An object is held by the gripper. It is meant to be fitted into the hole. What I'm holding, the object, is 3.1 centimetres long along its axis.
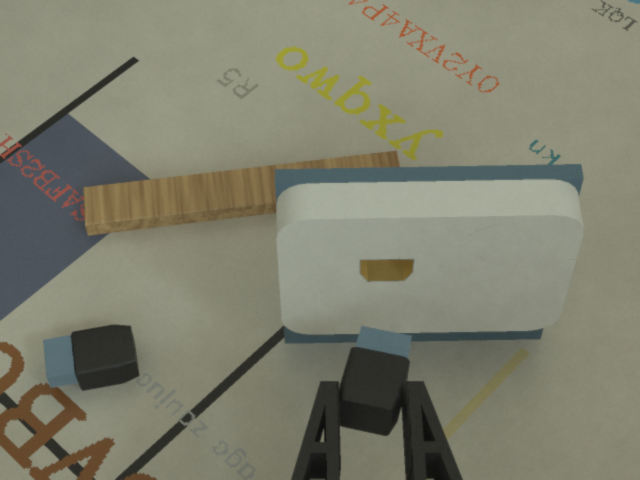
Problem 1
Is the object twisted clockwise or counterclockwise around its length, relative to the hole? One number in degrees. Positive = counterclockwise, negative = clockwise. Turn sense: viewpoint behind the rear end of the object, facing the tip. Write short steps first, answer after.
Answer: Across its tip, its midline runs from (360, 338) to (410, 348)
Matched to the hole, that would run from (360, 338) to (410, 347)
So it's rolled about 2° clockwise
Answer: -2
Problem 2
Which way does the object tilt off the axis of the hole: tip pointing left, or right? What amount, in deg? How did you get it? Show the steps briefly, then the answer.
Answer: Tip at (385, 343)
30 mm back along its center line: (365, 414)
If it were straight, that would be at (389, 430)
The difference has a component of 22.8 px left
At about 3.38 px/mm, that's 22.8 / 3.38 = 6.7 mm
Its rear end leans asin(6.7 / 30) = 13° that way, so its tip points right
Answer: Right, 13°
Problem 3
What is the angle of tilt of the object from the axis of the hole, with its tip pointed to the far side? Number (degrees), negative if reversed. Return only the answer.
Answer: +15
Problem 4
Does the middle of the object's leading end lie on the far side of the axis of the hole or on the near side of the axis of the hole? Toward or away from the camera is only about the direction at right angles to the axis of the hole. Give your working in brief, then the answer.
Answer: Tip at (385, 343), hole at (386, 270)
Gap along the axis ≈ 22.6 mm
Pushed straight in, it lands at (382, 281)
Its miss has a component of 11.3 px to the far side
Scale that way ≈ 1.69 px/mm
Offset = 11.3 / 1.69 = 6.7 mm
Answer: Far side
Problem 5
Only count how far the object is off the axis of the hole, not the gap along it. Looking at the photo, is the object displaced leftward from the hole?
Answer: Yes
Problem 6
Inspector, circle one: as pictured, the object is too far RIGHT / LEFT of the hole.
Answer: Left
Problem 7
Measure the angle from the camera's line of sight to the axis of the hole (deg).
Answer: 57°
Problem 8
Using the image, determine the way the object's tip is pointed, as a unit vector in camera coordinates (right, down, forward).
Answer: [0.23, -0.64, 0.73]
